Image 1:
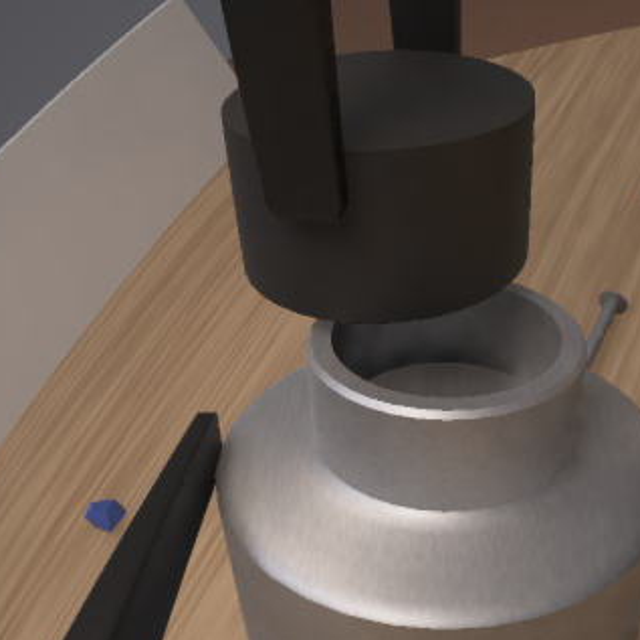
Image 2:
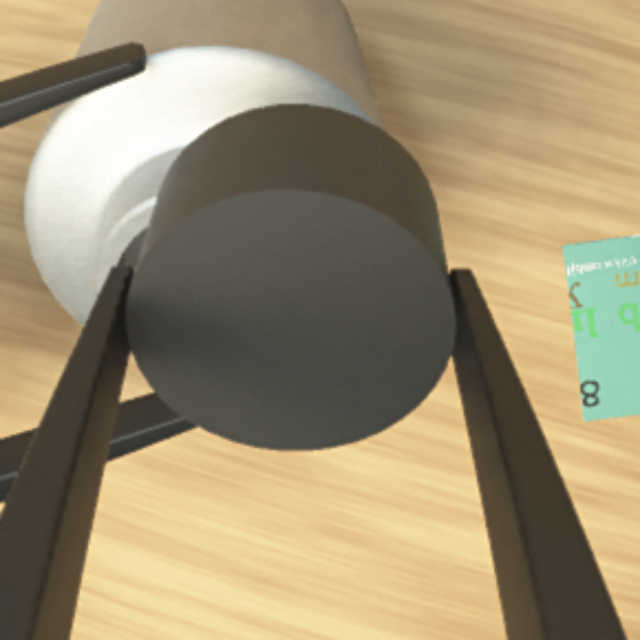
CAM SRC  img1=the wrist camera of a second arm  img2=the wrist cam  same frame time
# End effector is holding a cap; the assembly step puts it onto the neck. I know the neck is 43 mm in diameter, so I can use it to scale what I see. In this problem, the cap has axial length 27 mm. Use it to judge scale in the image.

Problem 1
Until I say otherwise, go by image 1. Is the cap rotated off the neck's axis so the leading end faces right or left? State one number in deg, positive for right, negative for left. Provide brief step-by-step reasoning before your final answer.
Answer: Leading end at (385,246)
20 mm back along its center line: (379,135)
If it were straight, that would be at (383,132)
The difference has a component of 3.0 px left
At about 6.39 px/mm, that's 3.0 / 6.39 = 0.5 mm
Its back end leans asin(0.5 / 20) = 1° that way, so its leading end points right
Final answer: 1
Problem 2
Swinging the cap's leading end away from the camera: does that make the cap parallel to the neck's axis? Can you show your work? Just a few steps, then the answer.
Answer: If it were straight, the cap would be seen about 66° from end-on
It's seen about 61° from end-on
Its back end leans 66 - 61 = 5° toward the camera, so its leading end points away from the camera
Final answer: No
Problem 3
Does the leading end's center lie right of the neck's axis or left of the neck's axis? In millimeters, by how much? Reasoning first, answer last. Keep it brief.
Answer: Leading end at (385,246), neck at (446,332)
Gap along the axis ≈ 5.7 mm
Pushed straight on, it lands at (386,276)
Its miss has a component of 60.0 px left
Scale that way ≈ 6.2 px/mm
Offset = 60.0 / 6.2 = 9.7 mm
Final answer: 9.7 mm left
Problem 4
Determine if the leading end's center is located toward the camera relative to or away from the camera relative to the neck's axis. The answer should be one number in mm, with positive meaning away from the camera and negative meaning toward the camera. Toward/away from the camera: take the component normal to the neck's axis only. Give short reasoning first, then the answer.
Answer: Image 1: leading end at (385,246), neck at (446,332)
Image 2: leading end at (296,233), neck at (210,292)
Let g be the gap along the axis, d the offset away from image 1's camera, and s the offset to the right in image 1
s ≈ -9.7 mm
In image 1 it looks 14.5 mm out along the axis: 0.87 g + 0.5 d + 0.02 s = 14.5
In image 2 it looks 13.9 mm across the axis (right is positive): 0.91 d + 0.41 s = 13.9
Solving: g = 5.6 mm, d = 19.6 mm
Final answer: 19.6
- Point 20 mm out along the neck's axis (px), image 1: (448,210)
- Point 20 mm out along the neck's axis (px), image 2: (207,362)
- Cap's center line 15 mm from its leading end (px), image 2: (292,285)
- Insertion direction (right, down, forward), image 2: [-0.05, -0.63, 0.77]
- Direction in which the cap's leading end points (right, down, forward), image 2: [0.03, -0.63, 0.77]
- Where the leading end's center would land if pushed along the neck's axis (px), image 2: (294,215)
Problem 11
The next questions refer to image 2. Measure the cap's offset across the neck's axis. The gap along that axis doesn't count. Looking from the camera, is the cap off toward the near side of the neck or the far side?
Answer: Near side
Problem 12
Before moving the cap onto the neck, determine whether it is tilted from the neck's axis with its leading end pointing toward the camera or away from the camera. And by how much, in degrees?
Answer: 0°
